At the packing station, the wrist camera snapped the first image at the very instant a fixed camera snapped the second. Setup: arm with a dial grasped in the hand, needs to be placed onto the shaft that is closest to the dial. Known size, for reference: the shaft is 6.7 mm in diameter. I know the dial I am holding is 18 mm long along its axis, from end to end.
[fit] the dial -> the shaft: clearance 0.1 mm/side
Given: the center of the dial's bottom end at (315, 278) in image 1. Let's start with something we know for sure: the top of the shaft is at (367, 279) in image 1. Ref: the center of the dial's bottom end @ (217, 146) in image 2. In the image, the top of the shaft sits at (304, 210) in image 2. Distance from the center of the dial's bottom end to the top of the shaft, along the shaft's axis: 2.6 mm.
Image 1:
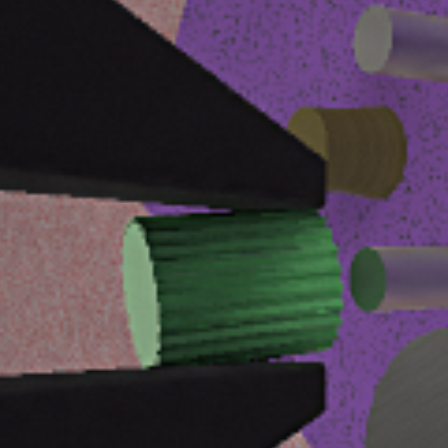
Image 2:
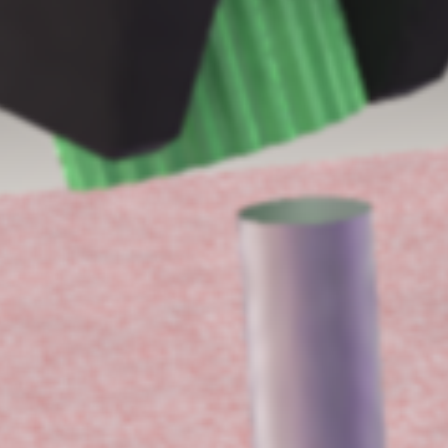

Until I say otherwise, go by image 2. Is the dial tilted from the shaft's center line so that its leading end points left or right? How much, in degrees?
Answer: 12 degrees right
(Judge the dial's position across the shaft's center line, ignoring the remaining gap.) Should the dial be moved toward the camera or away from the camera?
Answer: toward the camera
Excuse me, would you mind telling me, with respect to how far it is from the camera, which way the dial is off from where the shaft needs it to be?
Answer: Too far from the camera
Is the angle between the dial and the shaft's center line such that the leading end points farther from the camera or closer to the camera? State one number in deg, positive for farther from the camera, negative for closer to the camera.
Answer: -5
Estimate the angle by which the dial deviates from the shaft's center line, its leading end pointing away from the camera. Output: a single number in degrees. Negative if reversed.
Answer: -5
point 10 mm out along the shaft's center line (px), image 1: (281, 282)
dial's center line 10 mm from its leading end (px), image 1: (220, 288)
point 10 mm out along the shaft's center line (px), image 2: (291, 4)
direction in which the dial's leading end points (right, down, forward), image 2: [0.26, 0.93, 0.28]
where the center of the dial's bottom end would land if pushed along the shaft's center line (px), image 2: (221, 199)
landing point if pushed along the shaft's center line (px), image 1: (336, 277)
